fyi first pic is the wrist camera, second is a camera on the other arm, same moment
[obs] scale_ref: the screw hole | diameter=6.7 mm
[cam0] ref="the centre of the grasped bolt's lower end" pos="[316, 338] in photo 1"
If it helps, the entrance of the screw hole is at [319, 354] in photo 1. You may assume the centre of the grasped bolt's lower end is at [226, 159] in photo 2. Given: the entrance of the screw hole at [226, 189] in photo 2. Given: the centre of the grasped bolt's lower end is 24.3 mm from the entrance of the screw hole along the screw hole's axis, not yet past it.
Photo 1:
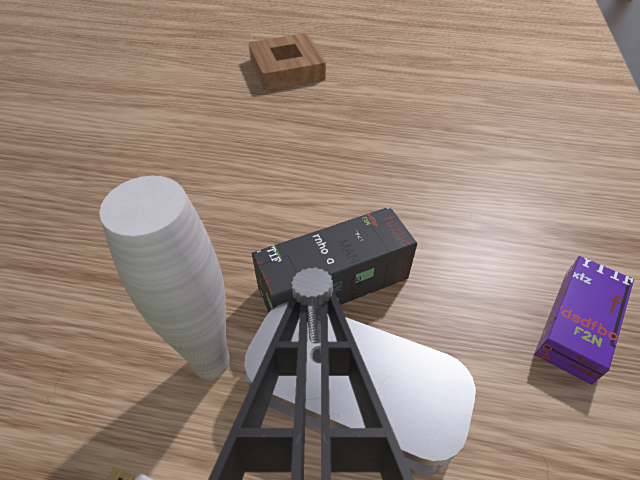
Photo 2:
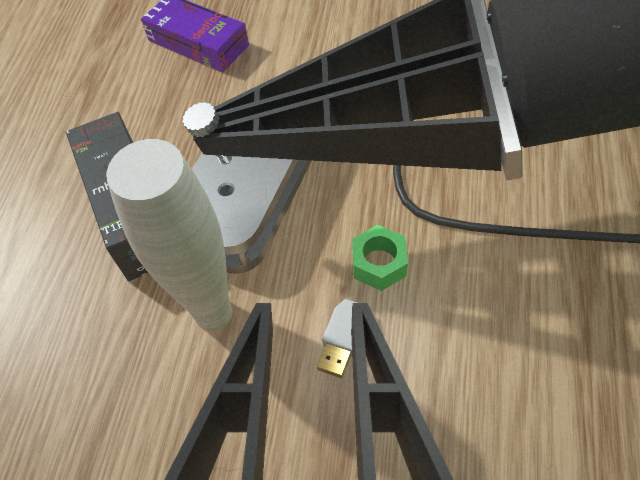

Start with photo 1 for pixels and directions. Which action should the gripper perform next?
Tilt the grasped bolt's top 3° to the right and 10° toward the viewer, pivoting on its bottom. Move the grasped bolt 1.2 mm to the right and 4.6 mm away from the viewer. Then push it straight in.
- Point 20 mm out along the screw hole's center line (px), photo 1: [319, 332]
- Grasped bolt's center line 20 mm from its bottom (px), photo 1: [313, 304]
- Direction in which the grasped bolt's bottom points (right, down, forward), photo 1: [0.05, 0.76, 0.64]
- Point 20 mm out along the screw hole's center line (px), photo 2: [218, 163]
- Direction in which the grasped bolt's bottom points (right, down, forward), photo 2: [0.23, 0.46, 0.86]
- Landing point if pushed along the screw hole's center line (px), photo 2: [235, 190]
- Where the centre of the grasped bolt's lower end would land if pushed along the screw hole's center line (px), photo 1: [317, 364]
